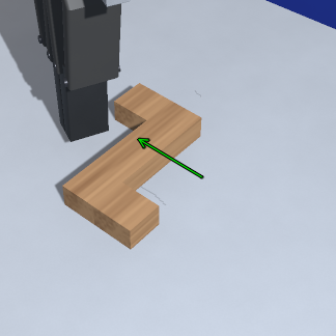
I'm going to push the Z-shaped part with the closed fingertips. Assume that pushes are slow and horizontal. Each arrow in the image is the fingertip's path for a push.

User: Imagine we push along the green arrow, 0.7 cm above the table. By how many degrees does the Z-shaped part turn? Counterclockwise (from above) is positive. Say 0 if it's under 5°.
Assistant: 30
